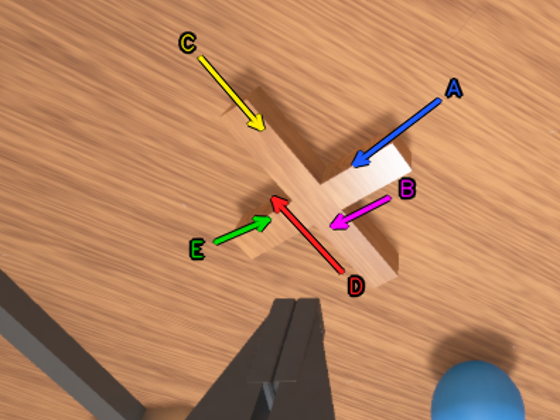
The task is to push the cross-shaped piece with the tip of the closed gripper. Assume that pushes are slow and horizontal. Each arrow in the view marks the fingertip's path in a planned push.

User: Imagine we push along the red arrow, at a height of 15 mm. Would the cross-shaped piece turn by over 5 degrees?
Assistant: Yes
